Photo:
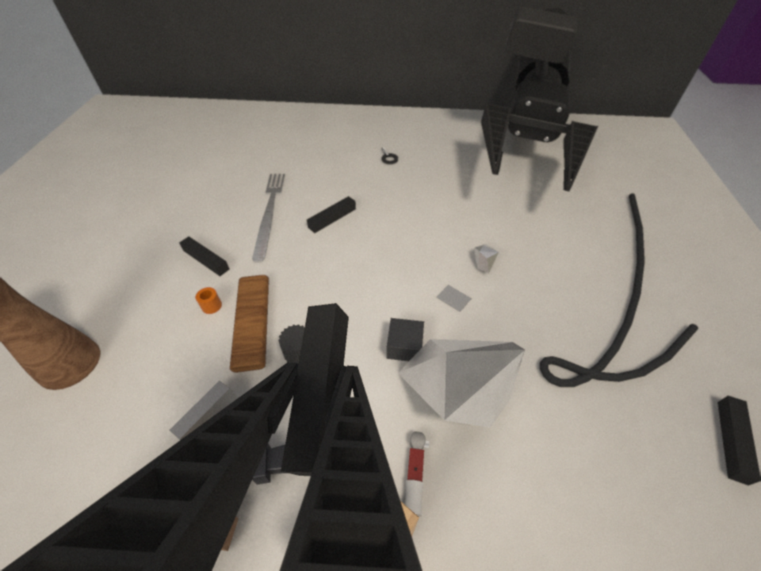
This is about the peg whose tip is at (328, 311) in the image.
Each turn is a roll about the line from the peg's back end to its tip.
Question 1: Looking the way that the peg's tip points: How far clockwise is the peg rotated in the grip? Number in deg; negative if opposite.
-19
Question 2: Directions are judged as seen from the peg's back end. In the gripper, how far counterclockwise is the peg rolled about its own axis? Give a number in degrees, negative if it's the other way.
19
